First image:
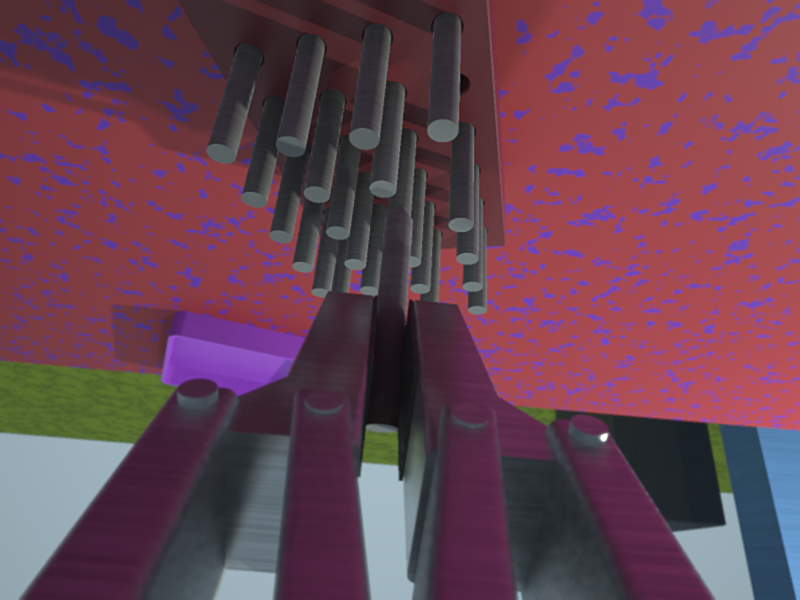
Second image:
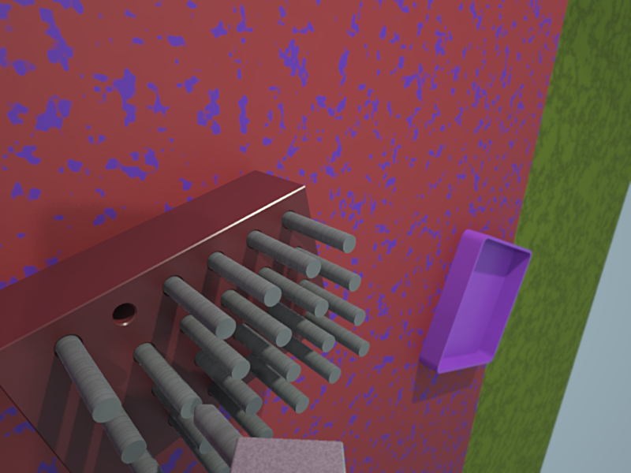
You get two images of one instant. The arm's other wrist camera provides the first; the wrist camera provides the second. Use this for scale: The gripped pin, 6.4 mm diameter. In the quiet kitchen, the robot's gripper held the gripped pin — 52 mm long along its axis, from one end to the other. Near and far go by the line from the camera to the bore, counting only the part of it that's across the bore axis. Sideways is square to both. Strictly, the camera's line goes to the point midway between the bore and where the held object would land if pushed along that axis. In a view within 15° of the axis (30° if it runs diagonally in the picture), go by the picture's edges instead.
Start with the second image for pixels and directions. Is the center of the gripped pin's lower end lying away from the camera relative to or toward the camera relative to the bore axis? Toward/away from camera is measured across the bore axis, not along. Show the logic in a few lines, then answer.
The second image: tip at (197, 407), bore at (124, 314)
The first image: tip at (400, 207), bore at (455, 84)
Let g be the gap along the axis, d the offset away from the second image's camera, and s the offset to the right in the second image
s ≈ -1.8 mm
In the second image it looks 30.8 mm out along the axis: 0.55 g + 0.84 d + 0.01 s = 30.8
In the first image it looks -12.1 mm across the axis (right is positive): -0.95 d + 0.32 s = -12.1
Solving: g = 37.5 mm, d = 12.1 mm
Answer: Away
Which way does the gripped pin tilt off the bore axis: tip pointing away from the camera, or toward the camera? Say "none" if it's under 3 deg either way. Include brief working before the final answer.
Tip at (197, 407)
10 mm back along its center line: (217, 430)
If it were straight, that would be at (217, 430)
The difference has a component of 0.0 px away from the camera
At about 2.58 px/mm, that's 0.0 / 2.58 = 0.0 mm
Its tail end leans asin(0.0 / 10) = 0° that way
Answer: none
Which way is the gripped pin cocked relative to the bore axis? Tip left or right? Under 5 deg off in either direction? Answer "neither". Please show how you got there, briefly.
Tip at (197, 407)
10 mm back along its center line: (217, 430)
If it were straight, that would be at (217, 430)
The difference has a component of 0.0 px right
At about 4.5 px/mm, that's 0.0 / 4.5 = 0.0 mm
Its tail end leans asin(0.0 / 10) = 0° that way
Answer: neither
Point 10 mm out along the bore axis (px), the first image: (455, 113)
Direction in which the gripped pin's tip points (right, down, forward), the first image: [0.07, -0.89, 0.45]
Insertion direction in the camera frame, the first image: [0.07, -0.89, 0.45]
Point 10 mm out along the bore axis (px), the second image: (137, 328)
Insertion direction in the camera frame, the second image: [-0.68, -0.29, 0.68]
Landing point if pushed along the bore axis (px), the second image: (140, 342)
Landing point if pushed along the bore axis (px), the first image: (409, 91)
